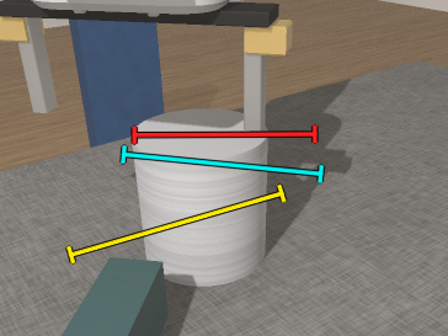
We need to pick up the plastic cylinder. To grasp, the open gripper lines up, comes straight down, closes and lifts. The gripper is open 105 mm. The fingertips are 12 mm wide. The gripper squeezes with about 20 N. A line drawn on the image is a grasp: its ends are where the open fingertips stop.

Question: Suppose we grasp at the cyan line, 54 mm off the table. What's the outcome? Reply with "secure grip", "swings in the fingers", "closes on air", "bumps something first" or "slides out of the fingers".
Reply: secure grip
